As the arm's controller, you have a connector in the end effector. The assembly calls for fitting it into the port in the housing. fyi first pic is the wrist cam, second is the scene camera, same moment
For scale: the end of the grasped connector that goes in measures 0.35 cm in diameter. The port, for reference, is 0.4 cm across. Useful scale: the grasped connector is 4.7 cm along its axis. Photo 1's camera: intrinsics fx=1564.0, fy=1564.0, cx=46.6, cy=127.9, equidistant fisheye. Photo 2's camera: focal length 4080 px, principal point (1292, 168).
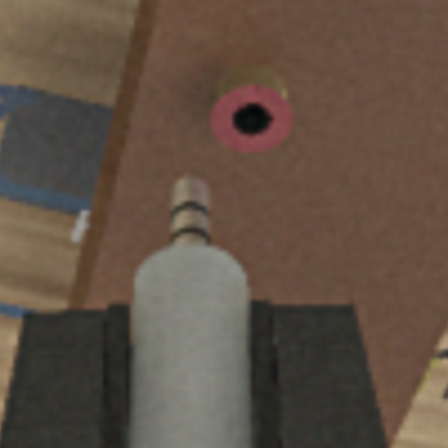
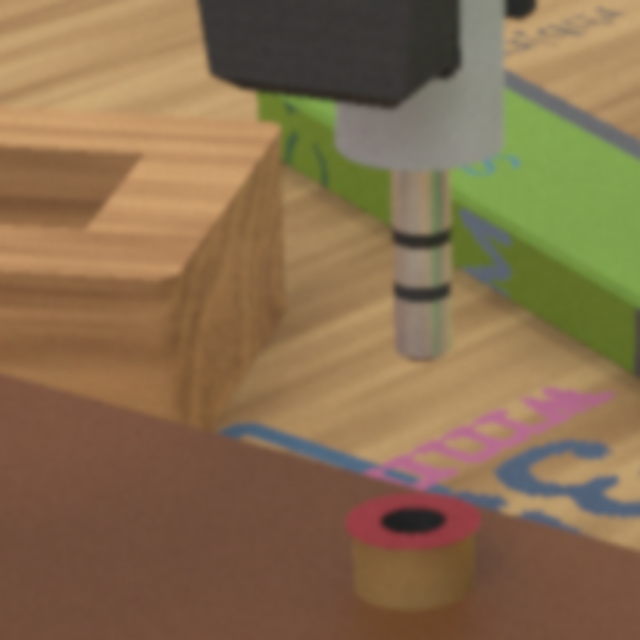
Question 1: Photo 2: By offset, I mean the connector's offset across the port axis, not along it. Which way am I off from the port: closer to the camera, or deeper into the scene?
Deeper into the scene.

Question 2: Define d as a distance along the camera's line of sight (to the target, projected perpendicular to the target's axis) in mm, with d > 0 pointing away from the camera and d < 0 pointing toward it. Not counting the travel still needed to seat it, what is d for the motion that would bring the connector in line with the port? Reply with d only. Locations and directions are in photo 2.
-6

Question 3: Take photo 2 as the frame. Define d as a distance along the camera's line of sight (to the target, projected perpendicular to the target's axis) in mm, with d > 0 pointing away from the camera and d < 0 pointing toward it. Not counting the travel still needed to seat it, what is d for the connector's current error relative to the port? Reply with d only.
6

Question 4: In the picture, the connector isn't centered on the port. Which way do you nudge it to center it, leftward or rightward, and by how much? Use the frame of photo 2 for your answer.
Leftward, 1 mm

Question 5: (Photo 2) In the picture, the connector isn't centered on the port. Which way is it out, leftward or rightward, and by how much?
Rightward, 1 mm
